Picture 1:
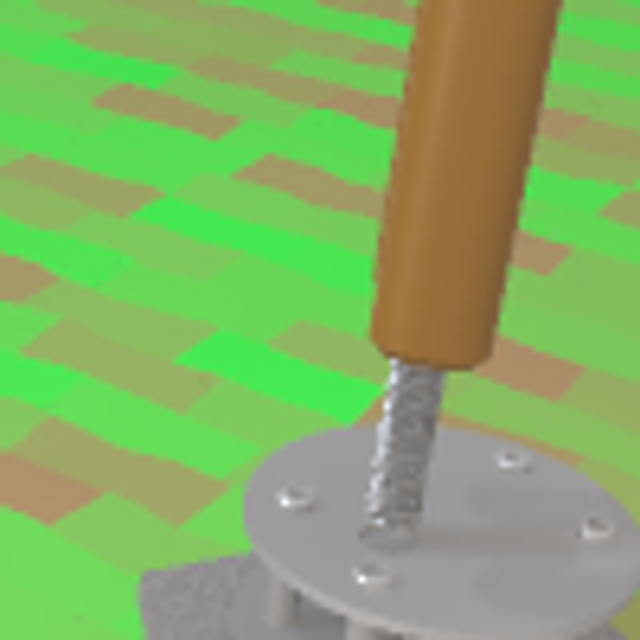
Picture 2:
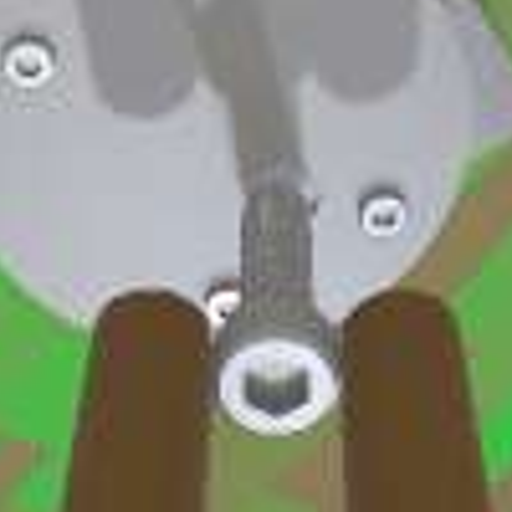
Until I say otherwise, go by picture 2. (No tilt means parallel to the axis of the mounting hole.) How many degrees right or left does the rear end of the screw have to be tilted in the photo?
4.3° right.
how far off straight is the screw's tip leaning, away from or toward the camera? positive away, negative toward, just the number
+1.7°
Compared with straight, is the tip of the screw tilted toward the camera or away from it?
The tip is tilted 1.7° away from the camera.
